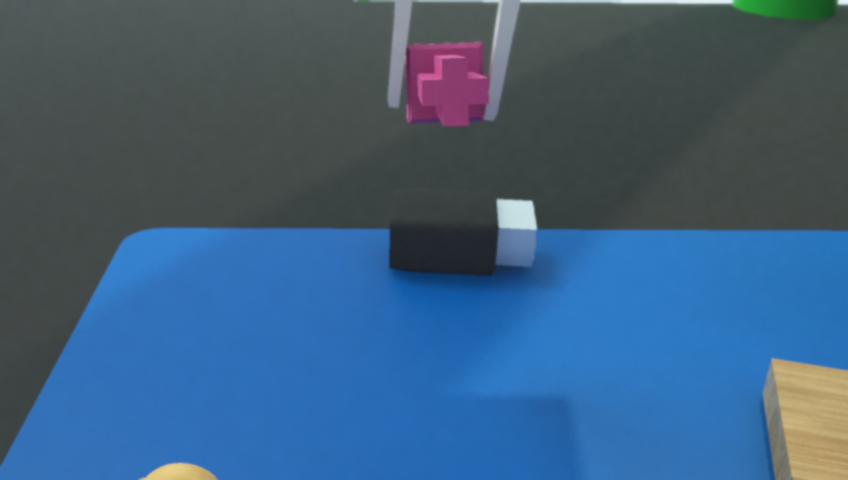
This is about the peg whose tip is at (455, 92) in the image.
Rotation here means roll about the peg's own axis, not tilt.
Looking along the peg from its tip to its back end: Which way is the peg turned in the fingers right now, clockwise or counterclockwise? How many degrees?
10 degrees counterclockwise
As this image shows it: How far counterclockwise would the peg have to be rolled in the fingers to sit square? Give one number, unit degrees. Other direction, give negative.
-10
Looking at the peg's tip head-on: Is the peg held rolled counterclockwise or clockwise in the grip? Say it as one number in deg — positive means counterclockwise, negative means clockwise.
10
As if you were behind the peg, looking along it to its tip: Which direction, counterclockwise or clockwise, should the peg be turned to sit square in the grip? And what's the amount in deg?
10 degrees counterclockwise
